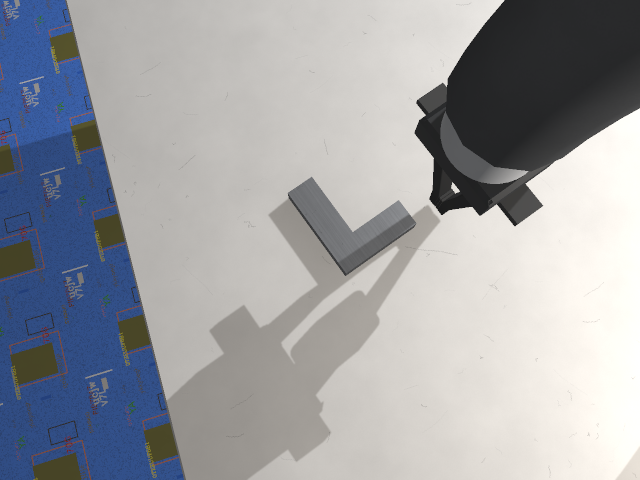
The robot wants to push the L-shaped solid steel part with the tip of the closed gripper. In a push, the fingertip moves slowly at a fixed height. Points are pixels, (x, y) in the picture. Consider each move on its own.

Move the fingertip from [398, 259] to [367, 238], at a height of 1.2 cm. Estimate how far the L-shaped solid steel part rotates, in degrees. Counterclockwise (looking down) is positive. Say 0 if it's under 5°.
0

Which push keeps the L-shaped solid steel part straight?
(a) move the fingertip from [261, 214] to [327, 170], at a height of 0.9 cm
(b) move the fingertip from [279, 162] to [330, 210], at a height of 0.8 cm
(b)

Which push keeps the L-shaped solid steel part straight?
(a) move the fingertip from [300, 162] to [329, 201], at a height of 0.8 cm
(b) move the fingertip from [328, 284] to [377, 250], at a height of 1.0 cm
(a)

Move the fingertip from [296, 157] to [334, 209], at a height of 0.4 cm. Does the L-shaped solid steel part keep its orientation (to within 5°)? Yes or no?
Yes

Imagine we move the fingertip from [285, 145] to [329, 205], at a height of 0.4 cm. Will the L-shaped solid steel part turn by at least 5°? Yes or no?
No
